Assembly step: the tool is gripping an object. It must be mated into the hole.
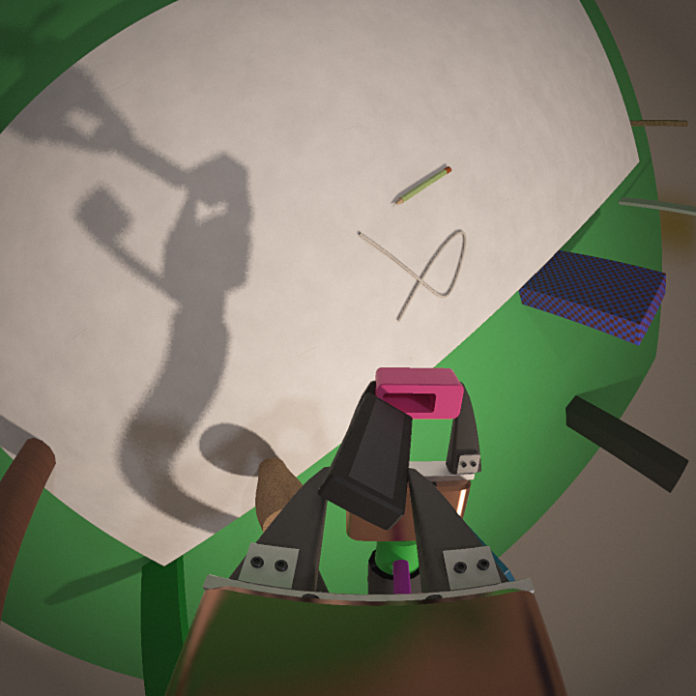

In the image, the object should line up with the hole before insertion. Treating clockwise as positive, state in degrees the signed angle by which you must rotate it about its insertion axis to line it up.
-27°
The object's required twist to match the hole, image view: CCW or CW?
CCW
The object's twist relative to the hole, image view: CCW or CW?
CW
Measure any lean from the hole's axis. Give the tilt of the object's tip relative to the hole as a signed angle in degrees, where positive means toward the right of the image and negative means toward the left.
+8°
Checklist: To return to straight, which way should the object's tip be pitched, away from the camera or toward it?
The tip should be pitched 8° toward the camera.
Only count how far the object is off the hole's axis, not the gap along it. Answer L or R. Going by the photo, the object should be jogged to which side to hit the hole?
R
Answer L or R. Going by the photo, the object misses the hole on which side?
L
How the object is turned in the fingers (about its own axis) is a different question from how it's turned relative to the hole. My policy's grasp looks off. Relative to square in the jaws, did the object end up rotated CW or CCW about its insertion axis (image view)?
CW
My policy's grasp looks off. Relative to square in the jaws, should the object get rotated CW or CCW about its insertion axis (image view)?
CCW
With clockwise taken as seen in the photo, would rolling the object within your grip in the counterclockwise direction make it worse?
No
